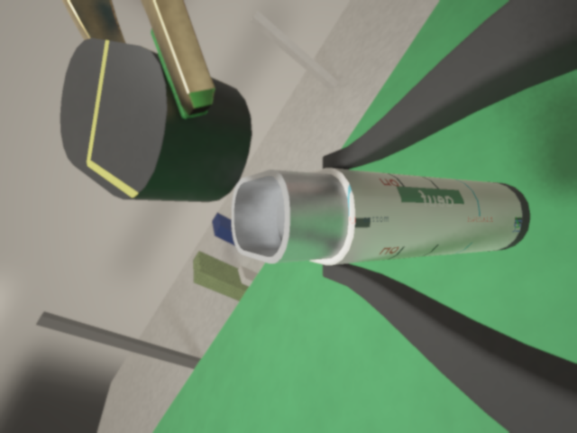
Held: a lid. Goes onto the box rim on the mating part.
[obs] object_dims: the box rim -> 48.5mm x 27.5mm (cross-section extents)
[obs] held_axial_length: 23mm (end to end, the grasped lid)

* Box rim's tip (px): (254, 216)
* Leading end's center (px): (187, 134)
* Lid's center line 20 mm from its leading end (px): (117, 117)
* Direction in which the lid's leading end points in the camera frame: [0.59, -0.01, 0.81]
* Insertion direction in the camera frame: [0.88, 0.00, 0.47]
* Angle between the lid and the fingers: 72°
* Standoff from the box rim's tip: 21.2 mm
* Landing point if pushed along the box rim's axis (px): (254, 142)
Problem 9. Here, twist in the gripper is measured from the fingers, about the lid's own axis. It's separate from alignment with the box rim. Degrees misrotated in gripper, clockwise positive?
+22°
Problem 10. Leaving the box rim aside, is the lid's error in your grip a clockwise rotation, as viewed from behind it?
Yes
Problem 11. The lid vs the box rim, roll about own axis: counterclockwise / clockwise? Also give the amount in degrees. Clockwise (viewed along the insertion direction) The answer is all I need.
Clockwise, 22°
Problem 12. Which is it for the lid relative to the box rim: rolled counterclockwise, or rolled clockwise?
Clockwise
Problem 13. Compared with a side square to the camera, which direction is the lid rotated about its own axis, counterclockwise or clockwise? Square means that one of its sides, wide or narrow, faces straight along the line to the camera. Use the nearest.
Clockwise
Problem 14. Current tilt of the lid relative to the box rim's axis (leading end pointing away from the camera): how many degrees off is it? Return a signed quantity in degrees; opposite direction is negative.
+26
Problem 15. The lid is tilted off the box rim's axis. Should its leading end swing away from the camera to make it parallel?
No
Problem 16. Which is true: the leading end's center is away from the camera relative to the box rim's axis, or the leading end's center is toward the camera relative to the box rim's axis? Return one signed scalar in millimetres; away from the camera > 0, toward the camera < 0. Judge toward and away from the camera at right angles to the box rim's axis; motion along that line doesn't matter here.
+3.1
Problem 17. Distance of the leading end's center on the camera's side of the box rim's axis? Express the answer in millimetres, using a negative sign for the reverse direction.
-3.1
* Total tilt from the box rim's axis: 26°
